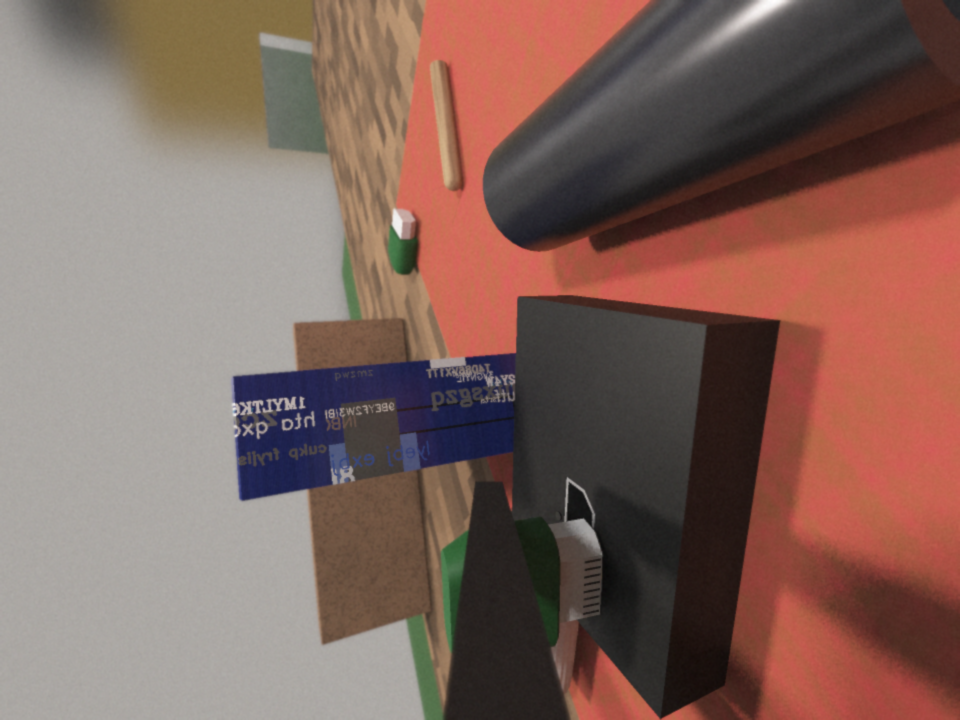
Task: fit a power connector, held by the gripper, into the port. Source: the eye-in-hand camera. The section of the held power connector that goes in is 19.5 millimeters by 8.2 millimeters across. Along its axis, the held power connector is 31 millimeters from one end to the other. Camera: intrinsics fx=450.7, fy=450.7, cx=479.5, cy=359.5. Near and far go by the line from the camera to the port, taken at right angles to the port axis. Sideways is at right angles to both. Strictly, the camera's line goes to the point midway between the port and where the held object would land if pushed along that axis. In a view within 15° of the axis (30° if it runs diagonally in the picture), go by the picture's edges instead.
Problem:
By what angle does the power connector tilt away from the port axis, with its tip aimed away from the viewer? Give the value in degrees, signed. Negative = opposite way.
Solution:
-8.7
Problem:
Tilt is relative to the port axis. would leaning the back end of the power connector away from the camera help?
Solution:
no
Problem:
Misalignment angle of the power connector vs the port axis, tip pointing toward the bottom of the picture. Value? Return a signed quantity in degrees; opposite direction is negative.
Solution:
5.3
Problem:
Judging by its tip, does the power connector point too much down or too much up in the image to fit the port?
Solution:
down
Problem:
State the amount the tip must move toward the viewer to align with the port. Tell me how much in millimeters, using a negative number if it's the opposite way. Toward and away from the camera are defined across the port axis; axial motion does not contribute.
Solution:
-2.1
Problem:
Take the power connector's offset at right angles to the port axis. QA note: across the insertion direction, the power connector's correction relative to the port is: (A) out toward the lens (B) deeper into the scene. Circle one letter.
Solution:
B
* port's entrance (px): (578, 532)
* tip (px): (592, 571)
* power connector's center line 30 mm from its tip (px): (449, 599)
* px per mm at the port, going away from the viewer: 2.4
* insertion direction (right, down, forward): [0.91, -0.08, 0.40]
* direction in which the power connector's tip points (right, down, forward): [0.97, -0.07, 0.23]
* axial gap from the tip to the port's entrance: 1.1 mm
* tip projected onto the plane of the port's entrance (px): (596, 570)
